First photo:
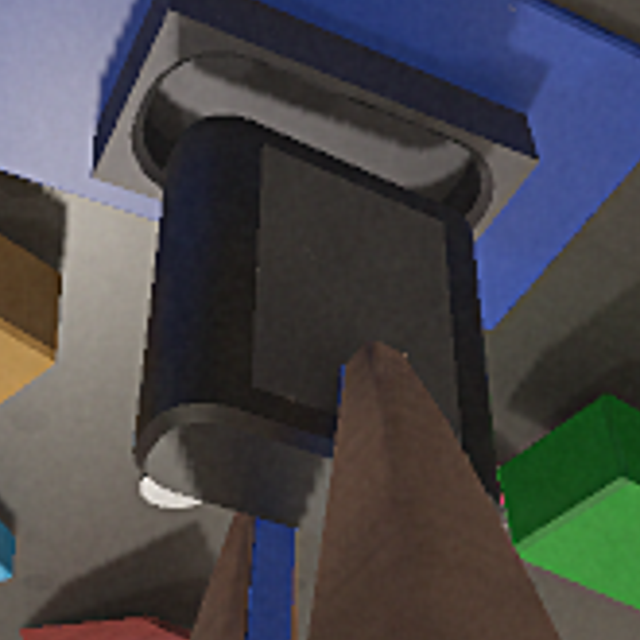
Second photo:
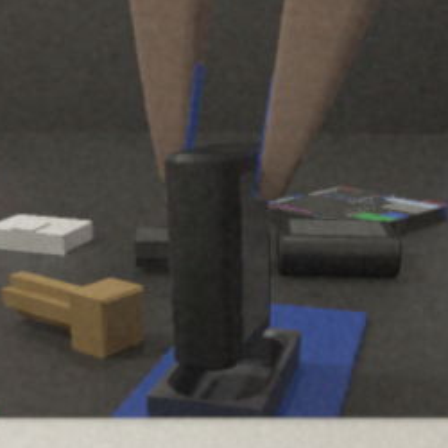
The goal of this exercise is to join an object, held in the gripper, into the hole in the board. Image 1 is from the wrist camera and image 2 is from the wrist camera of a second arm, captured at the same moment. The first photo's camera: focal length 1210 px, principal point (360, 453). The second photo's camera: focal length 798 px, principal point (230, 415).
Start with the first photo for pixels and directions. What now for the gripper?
Swing the object's rear end 5° to the right, pivoting on its leading end. Shift the object 2 mm nearer to the camera. Then push it straight in.
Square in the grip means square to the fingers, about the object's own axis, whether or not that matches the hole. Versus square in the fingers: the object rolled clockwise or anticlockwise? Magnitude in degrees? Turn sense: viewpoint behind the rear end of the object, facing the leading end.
anticlockwise, 2°
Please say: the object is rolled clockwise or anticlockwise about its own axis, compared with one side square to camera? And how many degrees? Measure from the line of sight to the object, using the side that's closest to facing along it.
clockwise, 29°
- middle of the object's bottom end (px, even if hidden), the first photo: (324, 200)
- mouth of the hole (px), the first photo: (319, 169)
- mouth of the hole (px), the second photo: (231, 359)
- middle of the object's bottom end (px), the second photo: (225, 345)
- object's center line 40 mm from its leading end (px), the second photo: (221, 185)
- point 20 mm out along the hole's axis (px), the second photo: (233, 285)
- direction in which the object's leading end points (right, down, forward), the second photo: [0.02, 0.93, 0.37]
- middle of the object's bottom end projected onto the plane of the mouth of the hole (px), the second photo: (225, 360)
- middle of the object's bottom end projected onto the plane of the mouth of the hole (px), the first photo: (322, 180)
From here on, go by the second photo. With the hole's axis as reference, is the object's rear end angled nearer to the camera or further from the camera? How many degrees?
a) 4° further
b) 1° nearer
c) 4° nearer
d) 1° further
a
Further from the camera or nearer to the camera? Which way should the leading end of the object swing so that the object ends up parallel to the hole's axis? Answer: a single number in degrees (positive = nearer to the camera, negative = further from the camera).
-4
